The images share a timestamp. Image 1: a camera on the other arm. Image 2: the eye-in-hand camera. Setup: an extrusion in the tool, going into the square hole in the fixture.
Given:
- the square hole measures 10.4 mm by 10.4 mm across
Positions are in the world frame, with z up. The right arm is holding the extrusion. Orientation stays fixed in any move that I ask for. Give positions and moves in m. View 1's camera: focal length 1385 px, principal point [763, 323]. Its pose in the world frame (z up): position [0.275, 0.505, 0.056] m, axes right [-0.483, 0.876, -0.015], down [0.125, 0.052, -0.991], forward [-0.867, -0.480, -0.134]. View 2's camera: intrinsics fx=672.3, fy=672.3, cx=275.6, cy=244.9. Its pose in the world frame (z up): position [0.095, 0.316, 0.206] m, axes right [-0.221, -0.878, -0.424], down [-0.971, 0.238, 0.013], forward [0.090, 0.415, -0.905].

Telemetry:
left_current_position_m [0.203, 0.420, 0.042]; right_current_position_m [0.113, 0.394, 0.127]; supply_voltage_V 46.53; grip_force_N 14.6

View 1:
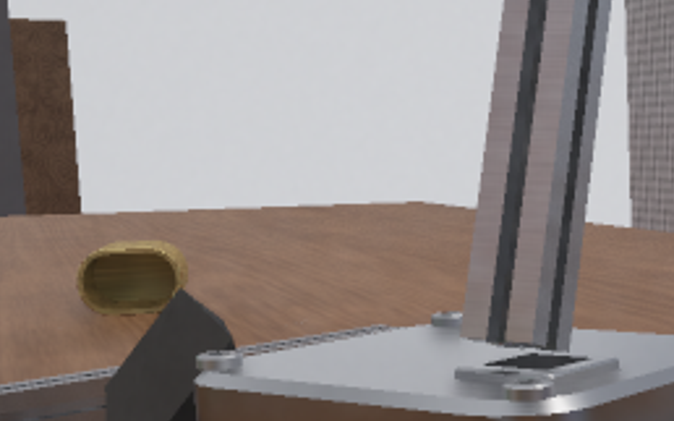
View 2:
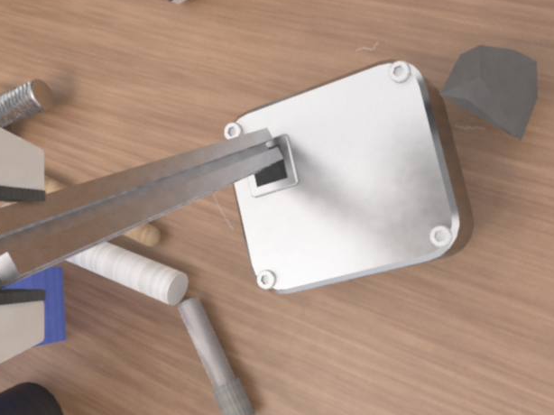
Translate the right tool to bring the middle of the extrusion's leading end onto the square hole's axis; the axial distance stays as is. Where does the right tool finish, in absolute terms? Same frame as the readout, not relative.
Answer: [0.109, 0.394, 0.127]
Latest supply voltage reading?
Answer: 46.53 V
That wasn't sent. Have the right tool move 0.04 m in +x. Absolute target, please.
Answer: [0.153, 0.394, 0.127]
